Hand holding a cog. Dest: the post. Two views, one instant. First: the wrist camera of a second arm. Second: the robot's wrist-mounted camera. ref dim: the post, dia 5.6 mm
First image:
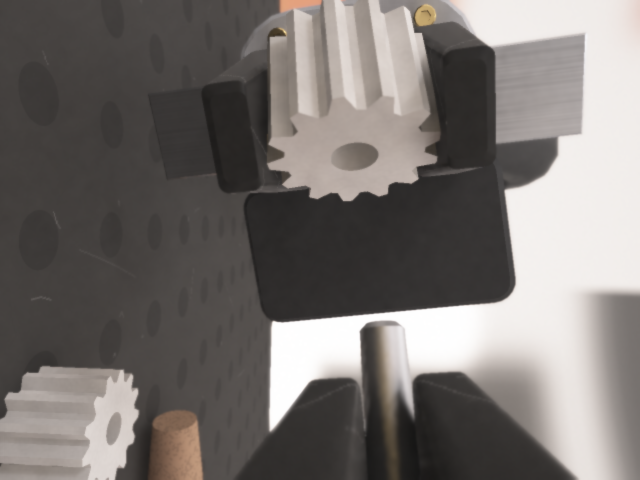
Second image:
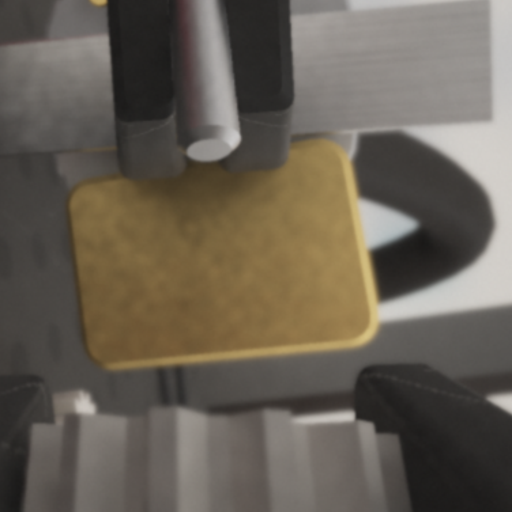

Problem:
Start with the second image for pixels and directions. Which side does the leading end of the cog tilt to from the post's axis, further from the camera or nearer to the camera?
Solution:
further

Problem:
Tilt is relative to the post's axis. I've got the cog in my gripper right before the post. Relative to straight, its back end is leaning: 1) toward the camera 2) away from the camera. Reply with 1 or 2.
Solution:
1

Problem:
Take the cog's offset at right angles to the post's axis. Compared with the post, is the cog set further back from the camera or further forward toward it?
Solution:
Further forward

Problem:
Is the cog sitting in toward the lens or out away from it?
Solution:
in

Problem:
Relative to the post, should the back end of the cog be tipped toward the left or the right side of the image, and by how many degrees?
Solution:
Toward the right side, 2 degrees

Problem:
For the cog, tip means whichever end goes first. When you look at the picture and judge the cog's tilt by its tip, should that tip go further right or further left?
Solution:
The tip should go further left.

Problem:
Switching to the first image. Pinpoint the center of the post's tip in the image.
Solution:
(381, 322)

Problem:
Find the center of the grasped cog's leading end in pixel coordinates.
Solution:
(354, 157)

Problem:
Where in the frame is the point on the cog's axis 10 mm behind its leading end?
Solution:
(348, 101)

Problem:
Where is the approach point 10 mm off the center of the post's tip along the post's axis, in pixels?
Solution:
(374, 243)

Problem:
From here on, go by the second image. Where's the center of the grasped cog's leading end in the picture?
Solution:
(206, 440)

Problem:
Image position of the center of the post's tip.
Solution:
(208, 150)

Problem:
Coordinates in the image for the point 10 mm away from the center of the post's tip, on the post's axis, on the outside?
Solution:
(218, 260)

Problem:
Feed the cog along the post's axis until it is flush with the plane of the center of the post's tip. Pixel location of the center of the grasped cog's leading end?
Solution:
(186, 147)

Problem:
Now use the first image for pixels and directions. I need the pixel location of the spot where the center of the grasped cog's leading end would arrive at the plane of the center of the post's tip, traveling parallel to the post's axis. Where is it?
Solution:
(366, 324)
